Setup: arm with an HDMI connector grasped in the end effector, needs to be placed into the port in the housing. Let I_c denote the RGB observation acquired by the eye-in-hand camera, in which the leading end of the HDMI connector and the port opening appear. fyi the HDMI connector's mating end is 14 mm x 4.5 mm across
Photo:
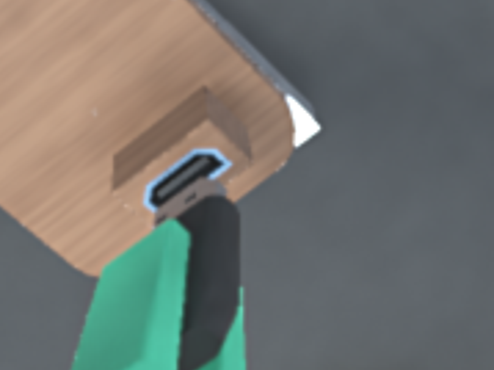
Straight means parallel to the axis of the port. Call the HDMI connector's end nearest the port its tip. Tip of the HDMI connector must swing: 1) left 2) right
1
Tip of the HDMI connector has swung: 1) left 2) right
2
